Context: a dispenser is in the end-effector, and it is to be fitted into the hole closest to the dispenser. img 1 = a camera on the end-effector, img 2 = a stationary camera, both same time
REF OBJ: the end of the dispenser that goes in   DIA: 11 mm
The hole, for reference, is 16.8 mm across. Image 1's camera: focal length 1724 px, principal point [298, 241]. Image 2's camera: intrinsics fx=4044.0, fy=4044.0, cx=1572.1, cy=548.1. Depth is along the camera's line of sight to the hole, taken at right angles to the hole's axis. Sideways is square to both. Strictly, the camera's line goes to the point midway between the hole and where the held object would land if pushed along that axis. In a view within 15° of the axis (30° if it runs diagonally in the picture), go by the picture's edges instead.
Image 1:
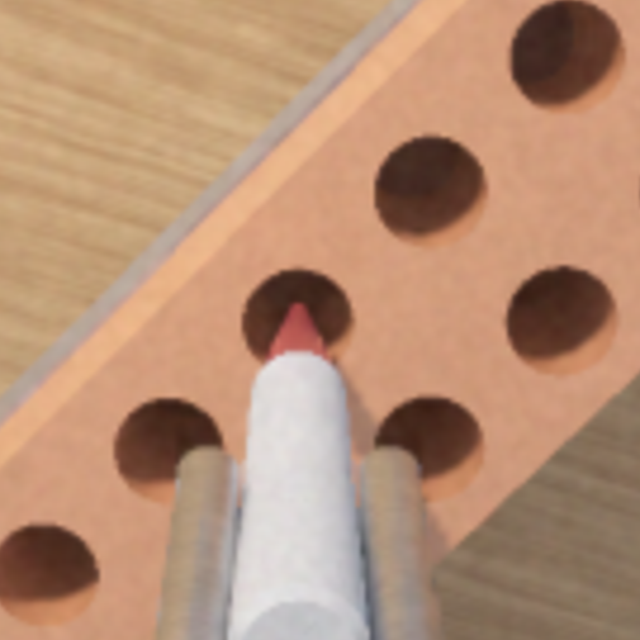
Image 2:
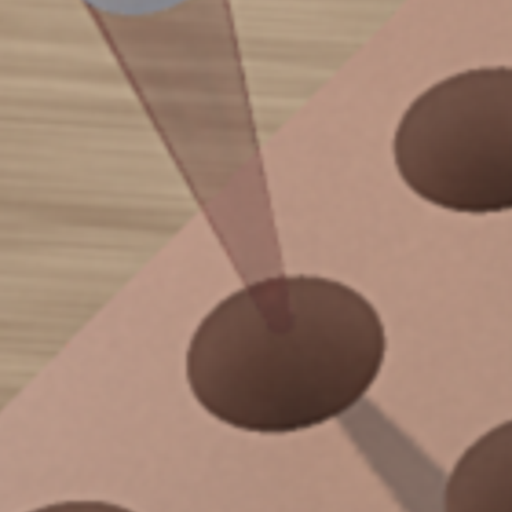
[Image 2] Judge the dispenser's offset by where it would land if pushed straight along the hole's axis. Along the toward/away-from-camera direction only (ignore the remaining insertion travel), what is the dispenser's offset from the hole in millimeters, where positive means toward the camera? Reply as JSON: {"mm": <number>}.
{"mm": -2.3}

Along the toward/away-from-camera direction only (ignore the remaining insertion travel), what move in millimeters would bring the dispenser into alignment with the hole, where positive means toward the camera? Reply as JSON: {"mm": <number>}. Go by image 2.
{"mm": 2.3}

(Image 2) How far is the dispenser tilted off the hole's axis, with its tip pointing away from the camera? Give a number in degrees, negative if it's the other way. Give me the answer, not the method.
0

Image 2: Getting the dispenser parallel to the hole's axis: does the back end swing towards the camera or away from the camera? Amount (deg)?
0 deg

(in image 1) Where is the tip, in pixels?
[298, 309]

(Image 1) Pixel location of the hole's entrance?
[298, 323]

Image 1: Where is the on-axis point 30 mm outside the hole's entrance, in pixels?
[298, 376]

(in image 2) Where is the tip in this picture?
[281, 324]

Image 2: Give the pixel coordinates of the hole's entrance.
[285, 353]

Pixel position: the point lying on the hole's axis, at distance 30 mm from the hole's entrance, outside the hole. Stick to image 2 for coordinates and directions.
[202, 133]

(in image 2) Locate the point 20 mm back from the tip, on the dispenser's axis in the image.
[227, 180]

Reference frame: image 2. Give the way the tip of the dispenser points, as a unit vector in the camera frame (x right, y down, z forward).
[-0.04, 0.55, 0.84]

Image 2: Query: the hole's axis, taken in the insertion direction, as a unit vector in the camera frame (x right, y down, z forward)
[-0.04, 0.55, 0.84]

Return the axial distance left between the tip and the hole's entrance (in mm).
1.0

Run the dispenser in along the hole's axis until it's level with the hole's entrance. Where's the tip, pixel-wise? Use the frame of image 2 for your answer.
[284, 331]

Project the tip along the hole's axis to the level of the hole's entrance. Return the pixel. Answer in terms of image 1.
[298, 308]

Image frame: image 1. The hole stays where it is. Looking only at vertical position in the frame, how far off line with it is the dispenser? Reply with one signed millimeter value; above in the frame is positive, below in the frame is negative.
+2.4 mm

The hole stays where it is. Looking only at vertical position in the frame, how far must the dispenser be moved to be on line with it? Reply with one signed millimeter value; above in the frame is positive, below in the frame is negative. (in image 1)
-2.4 mm
